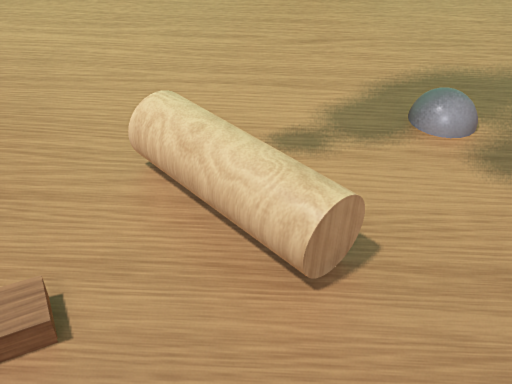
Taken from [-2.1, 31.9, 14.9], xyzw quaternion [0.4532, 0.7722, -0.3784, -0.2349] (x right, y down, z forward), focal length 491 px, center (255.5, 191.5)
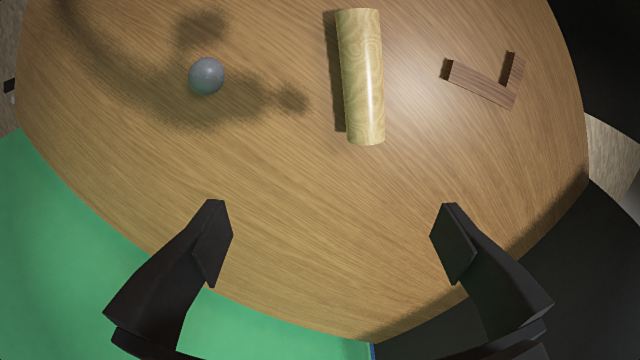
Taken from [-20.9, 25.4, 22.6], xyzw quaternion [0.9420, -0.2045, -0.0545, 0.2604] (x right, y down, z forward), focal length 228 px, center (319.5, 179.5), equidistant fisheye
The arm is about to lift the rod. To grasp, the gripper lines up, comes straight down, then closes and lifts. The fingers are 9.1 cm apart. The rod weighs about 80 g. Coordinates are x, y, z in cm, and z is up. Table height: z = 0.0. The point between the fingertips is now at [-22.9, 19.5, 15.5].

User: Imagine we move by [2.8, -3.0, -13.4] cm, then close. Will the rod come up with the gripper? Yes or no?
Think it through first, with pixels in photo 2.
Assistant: Open fingertips: [318, 138] and [408, 142]
Their height above the table: 2.2 cm
Way in: clear.
The fingers overlap it by 1.6 cm from their tips.
Width at the pads: 3.7 cm
Once gripped, the pads press on it about 15° from head-on.
Weight: about 80 g
Center of mass: [362, 76], 5.7 cm horizontally from the middle of where it's gripped
The pads can hold that.
Answer: Yes

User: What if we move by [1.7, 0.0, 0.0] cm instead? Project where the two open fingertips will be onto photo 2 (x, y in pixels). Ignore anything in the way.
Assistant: [261, 205] and [466, 206]

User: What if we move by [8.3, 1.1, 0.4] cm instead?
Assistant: [419, 119] and [561, 145]

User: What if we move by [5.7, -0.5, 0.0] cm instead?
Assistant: [361, 179] and [525, 183]

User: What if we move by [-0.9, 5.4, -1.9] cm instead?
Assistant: [168, 110] and [373, 104]
